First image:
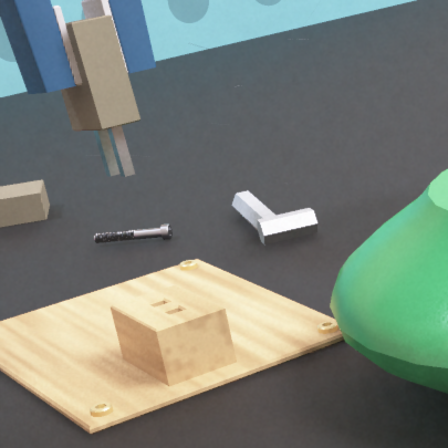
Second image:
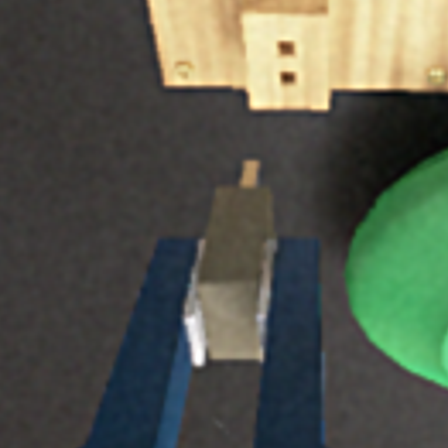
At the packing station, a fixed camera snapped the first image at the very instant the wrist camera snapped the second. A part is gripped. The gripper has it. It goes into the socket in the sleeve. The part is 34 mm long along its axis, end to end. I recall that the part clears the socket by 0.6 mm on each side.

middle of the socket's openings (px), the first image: (166, 306)
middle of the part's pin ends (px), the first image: (120, 175)
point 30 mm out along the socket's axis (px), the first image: (137, 182)
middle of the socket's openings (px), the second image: (286, 64)
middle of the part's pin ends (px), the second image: (254, 183)
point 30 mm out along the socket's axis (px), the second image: (276, 166)
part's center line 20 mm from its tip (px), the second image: (242, 259)
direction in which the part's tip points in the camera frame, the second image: [0.00, -0.62, 0.78]
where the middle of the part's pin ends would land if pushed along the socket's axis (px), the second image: (268, 69)
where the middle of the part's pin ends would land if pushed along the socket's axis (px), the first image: (153, 312)
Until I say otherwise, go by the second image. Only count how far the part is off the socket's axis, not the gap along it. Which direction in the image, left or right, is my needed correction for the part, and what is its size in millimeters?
Right, 3.7 mm
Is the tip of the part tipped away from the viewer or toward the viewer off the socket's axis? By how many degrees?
8 deg away
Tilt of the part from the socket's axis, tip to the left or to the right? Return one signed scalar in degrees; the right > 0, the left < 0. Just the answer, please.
+1
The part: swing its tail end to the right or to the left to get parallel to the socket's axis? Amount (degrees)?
1 deg right
